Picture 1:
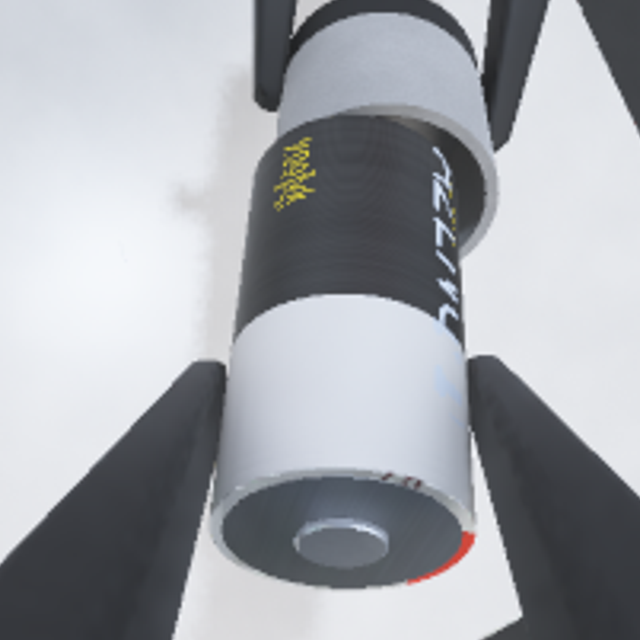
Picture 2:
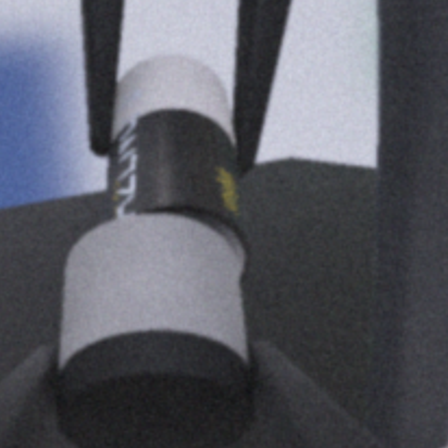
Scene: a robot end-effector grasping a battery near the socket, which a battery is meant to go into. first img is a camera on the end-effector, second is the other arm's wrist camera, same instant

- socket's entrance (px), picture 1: (385, 202)
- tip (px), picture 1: (354, 194)
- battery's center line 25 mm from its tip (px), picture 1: (350, 313)
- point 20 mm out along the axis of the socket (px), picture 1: (389, 285)
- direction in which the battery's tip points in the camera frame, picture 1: [0.01, -0.79, 0.61]
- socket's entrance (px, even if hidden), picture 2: (151, 274)
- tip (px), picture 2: (176, 264)
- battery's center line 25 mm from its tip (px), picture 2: (173, 192)
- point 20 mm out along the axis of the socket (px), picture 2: (150, 209)
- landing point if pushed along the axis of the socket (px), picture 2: (177, 270)
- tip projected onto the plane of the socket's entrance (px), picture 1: (354, 189)

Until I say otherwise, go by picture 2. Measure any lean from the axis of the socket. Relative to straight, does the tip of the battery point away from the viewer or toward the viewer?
toward

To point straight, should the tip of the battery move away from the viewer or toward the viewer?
away

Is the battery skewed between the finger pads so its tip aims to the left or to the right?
left

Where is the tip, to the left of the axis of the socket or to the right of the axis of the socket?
right

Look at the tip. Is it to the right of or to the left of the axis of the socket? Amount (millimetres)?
right, 6 mm
